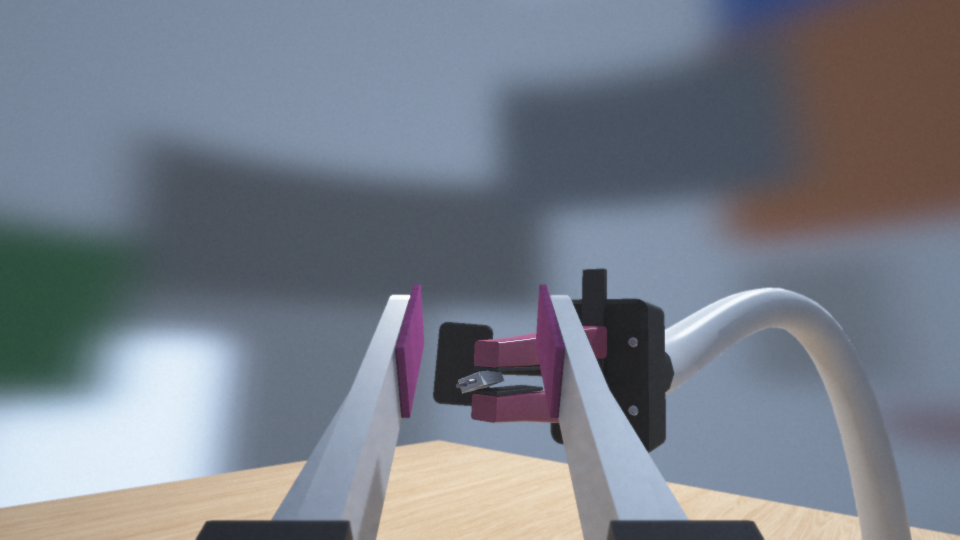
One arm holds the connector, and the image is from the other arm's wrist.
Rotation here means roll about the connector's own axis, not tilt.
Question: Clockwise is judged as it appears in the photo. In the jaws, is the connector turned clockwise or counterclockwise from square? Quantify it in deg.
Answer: Counterclockwise, 23 degrees
